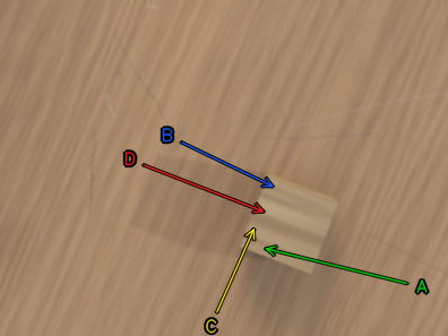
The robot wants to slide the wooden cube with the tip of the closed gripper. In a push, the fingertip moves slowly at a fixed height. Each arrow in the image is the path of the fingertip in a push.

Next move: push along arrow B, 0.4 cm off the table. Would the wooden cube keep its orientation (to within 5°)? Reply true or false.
false
